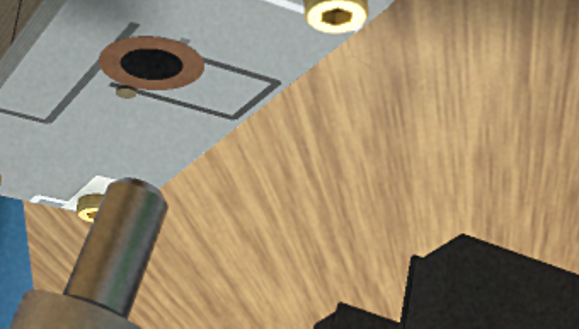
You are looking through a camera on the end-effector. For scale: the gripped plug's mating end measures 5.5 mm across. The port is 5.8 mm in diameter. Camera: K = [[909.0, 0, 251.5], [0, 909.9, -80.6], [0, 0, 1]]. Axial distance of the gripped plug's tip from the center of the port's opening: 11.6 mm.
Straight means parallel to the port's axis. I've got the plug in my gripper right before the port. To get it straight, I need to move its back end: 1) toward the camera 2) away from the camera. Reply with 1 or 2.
1

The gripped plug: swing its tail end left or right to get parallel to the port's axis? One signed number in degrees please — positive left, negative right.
-16

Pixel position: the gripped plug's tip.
(141, 188)

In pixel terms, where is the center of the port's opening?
(151, 64)

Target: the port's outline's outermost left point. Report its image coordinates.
(120, 61)

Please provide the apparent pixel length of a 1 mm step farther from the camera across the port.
5.5

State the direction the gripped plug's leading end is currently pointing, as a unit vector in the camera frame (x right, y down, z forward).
[0.29, -0.76, 0.59]

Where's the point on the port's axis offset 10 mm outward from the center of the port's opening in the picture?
(142, 166)

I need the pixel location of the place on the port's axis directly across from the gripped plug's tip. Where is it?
(140, 185)

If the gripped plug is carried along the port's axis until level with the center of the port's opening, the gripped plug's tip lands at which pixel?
(152, 67)
